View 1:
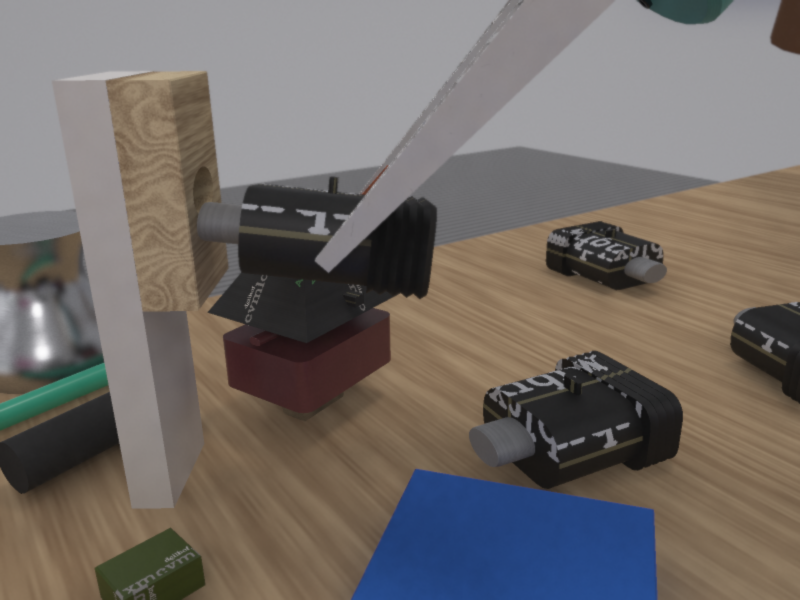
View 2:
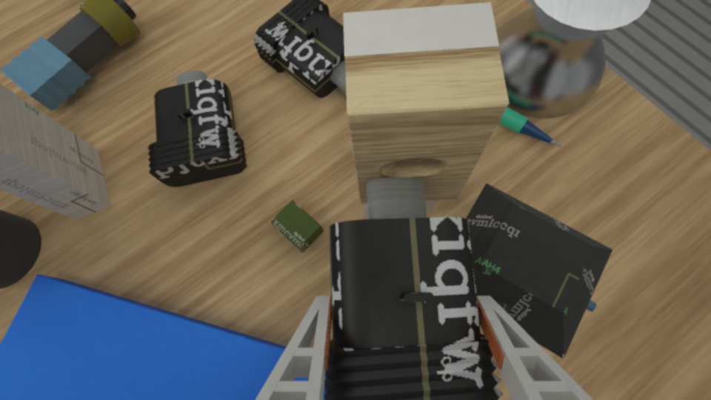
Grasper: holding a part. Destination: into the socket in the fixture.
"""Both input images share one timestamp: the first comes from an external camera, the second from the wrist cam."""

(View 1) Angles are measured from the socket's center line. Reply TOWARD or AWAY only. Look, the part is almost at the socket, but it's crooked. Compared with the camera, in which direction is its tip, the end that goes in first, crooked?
TOWARD
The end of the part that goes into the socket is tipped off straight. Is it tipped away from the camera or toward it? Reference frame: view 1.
toward
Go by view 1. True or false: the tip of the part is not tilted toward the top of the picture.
False
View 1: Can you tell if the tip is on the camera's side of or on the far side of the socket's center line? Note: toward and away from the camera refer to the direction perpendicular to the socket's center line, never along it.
Camera's side
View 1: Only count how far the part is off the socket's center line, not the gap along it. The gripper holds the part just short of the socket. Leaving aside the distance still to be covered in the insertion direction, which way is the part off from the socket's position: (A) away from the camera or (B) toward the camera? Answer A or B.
B
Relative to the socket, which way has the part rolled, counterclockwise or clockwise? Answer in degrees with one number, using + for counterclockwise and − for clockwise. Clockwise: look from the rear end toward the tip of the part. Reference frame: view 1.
-11
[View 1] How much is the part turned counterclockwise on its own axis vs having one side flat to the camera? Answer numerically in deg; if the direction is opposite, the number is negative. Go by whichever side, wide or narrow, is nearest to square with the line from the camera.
6
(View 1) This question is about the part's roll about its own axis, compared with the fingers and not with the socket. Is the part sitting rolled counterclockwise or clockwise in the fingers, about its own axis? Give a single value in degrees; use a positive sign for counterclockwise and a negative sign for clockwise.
-7
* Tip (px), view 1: x=204, y=221
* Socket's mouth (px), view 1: x=203, y=191
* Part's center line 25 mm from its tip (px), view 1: x=289, y=230
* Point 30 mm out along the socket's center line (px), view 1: x=303, y=189
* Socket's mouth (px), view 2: x=413, y=168
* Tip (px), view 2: x=395, y=181
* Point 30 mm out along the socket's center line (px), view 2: x=422, y=263
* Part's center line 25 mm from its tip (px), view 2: x=400, y=257
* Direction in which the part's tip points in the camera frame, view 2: [-0.05, -0.98, 0.22]
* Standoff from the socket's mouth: 1 mm
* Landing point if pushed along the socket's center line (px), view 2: x=394, y=178
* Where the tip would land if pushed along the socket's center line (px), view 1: x=201, y=221
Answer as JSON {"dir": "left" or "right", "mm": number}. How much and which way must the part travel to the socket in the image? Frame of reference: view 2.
{"dir": "right", "mm": 6}
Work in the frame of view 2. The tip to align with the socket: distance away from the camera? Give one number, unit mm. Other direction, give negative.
-7
